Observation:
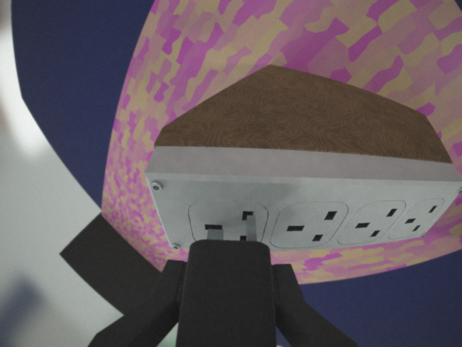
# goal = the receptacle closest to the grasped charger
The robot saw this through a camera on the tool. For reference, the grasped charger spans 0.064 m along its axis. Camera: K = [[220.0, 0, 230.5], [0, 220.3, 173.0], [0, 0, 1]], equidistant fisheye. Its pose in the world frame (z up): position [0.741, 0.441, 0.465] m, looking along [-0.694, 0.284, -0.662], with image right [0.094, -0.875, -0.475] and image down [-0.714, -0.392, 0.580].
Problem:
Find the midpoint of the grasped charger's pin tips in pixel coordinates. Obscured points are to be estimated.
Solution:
[230, 231]
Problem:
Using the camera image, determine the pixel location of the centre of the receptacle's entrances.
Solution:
[227, 228]
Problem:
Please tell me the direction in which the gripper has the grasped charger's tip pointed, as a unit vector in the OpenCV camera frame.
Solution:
[0.03, -0.63, 0.77]
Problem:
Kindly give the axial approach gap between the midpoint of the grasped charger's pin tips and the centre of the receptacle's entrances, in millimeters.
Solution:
2.2
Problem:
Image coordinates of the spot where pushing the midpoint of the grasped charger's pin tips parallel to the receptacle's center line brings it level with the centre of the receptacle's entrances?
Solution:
[230, 228]
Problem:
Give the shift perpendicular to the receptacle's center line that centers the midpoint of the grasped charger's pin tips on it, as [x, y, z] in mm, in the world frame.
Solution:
[-0.1, 1.2, 0.6]
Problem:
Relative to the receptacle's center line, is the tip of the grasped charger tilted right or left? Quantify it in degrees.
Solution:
0°
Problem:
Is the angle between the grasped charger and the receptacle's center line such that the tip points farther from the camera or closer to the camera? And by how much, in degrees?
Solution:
3° farther
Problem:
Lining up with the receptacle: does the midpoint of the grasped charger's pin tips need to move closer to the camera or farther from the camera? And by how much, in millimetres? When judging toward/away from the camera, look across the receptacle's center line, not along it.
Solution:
0.1 mm farther
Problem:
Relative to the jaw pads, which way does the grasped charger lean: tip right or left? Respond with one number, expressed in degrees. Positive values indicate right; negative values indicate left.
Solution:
0
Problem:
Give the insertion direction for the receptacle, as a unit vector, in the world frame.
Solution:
[-0.04, 0.46, -0.89]
